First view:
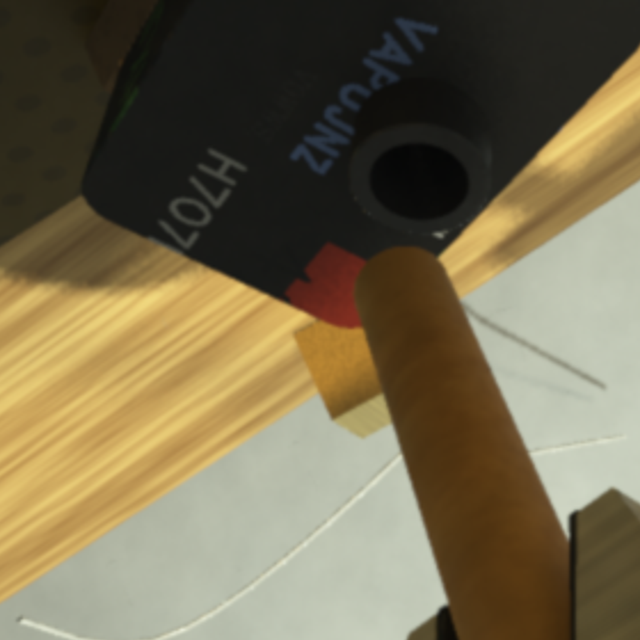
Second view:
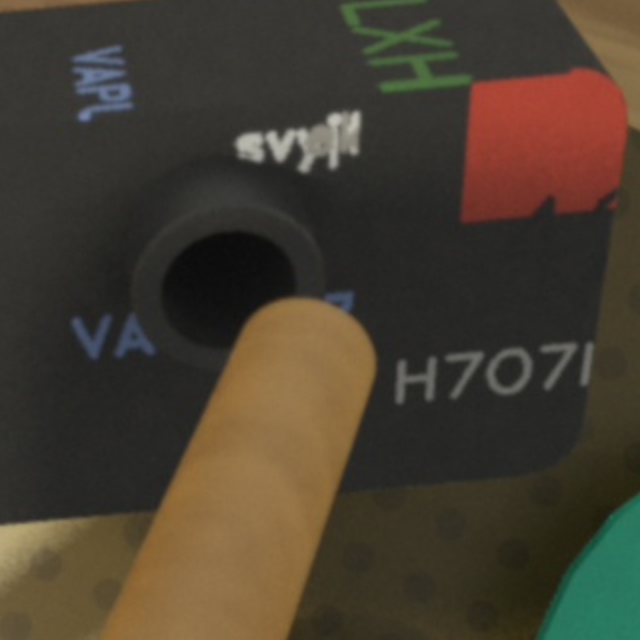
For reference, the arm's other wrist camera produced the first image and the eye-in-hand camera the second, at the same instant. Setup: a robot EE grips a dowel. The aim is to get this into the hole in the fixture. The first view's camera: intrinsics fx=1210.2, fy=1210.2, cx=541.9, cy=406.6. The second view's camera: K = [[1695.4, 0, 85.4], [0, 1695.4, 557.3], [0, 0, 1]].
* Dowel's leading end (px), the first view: [402, 290]
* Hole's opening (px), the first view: [419, 182]
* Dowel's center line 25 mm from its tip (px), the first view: [438, 386]
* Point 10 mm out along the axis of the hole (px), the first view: [416, 229]
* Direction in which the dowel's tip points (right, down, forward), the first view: [-0.27, -0.55, 0.79]
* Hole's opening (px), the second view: [228, 291]
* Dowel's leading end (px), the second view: [305, 360]
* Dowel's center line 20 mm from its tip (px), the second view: [260, 474]
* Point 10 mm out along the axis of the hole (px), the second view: [241, 342]
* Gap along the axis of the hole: 17 mm
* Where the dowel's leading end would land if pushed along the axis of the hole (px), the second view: [279, 273]
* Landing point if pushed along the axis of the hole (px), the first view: [408, 210]
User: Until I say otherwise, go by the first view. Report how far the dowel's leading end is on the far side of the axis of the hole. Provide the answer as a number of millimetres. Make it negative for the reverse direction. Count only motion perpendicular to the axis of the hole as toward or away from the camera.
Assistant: 6
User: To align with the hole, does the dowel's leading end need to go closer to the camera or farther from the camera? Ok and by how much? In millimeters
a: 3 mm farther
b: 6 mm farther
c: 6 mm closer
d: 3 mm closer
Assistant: c
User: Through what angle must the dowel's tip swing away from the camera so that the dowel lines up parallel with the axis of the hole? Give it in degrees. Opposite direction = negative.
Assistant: -17
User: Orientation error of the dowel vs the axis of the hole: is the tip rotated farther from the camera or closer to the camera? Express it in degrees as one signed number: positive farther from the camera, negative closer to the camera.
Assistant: 17
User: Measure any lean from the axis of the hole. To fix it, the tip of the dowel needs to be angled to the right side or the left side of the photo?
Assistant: It needs to be angled to the right side.
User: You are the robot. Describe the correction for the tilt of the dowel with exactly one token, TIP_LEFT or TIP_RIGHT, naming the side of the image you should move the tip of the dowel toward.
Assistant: TIP_RIGHT
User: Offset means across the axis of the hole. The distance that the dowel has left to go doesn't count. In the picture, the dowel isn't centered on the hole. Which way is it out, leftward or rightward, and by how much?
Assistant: Leftward, 1 mm
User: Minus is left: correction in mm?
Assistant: 1 mm
